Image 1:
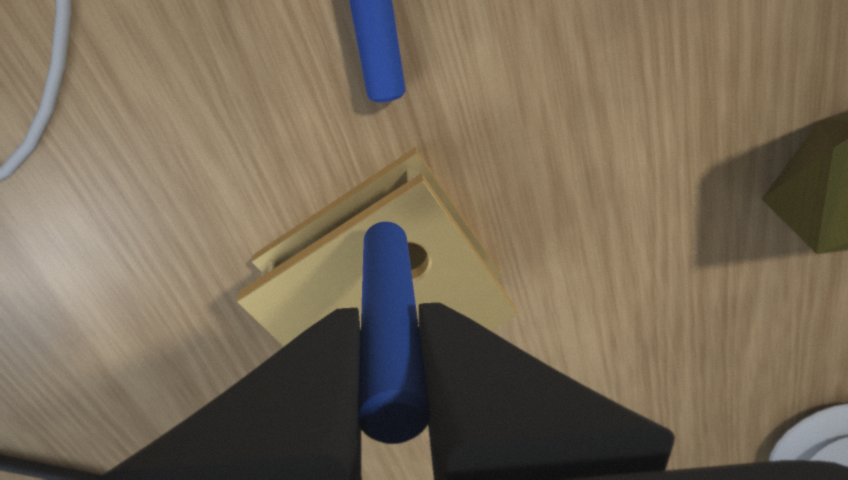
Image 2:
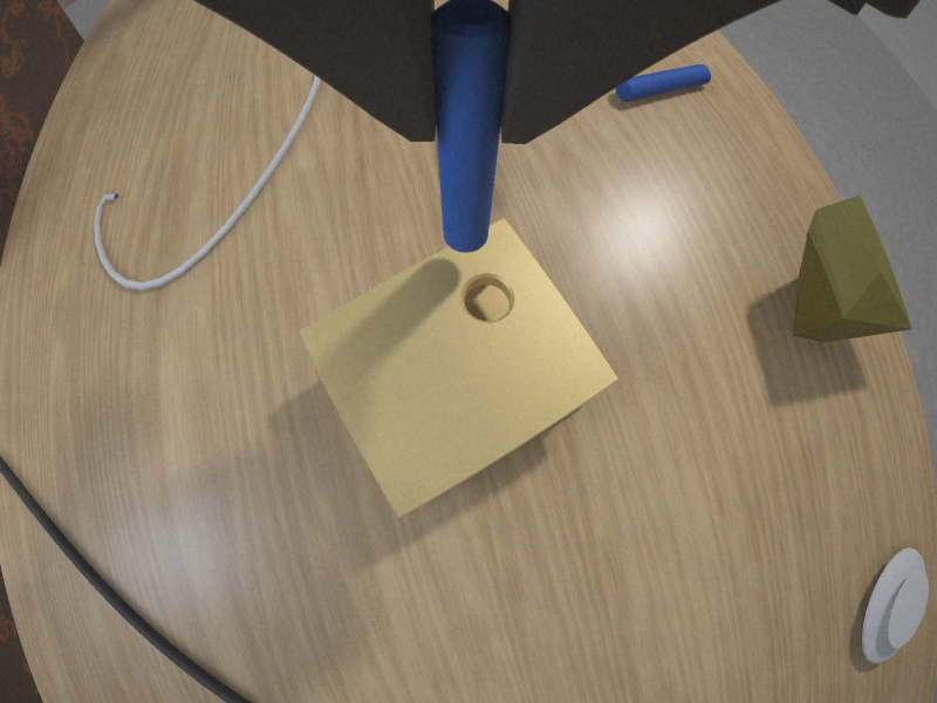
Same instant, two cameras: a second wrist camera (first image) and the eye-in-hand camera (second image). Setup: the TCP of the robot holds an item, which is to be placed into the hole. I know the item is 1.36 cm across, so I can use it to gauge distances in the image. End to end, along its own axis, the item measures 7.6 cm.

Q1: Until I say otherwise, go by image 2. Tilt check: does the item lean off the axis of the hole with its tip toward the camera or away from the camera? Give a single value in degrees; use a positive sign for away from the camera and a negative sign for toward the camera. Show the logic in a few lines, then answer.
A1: Tip at (465, 235)
50 mm back along its center line: (468, 115)
If it were straight, that would be at (468, 118)
The difference has a component of 2.5 px away from the camera
At about 3.22 px/mm, that's 2.5 / 3.22 = 0.8 mm
Its back end leans asin(0.8 / 50) = 1° that way, so its tip points toward the camera
=> -1
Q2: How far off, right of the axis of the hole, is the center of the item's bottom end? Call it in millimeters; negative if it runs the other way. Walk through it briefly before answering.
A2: Tip at (465, 235), hole at (487, 297)
Gap along the axis ≈ 11.2 mm
Pushed straight in, it lands at (465, 252)
Its miss has a component of 26.2 px left
Scale that way ≈ 3.12 px/mm
Offset = 26.2 / 3.12 = 8.4 mm
=> -8.4
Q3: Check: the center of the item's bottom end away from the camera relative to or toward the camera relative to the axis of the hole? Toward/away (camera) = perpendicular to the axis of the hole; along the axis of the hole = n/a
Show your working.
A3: Image 2: tip at (465, 235), hole at (487, 297)
Image 1: tip at (385, 239), hole at (407, 262)
Let g be the gap along the axis, d the offset away from image 2's camera, and s the offset to the right in image 2
s ≈ -8.4 mm
In image 2 it looks 17.6 mm out along the axis: 0.38 g + 0.92 d + 0.07 s = 17.6
In image 1 it looks -8.3 mm out along the axis: 0.51 g - 0.85 d + 0.13 s = -8.3
Solving: g = 11.1 mm, d = 15.2 mm
=> Away
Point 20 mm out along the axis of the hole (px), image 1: (411, 294)
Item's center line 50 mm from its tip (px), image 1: (390, 337)
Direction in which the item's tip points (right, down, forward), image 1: [-0.09, -0.45, 0.89]
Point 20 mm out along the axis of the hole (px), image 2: (492, 270)
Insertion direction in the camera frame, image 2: [-0.01, 0.26, 0.96]
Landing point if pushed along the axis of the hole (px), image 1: (384, 223)
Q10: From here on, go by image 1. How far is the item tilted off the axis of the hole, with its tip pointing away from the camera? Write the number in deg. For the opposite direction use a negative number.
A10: 1
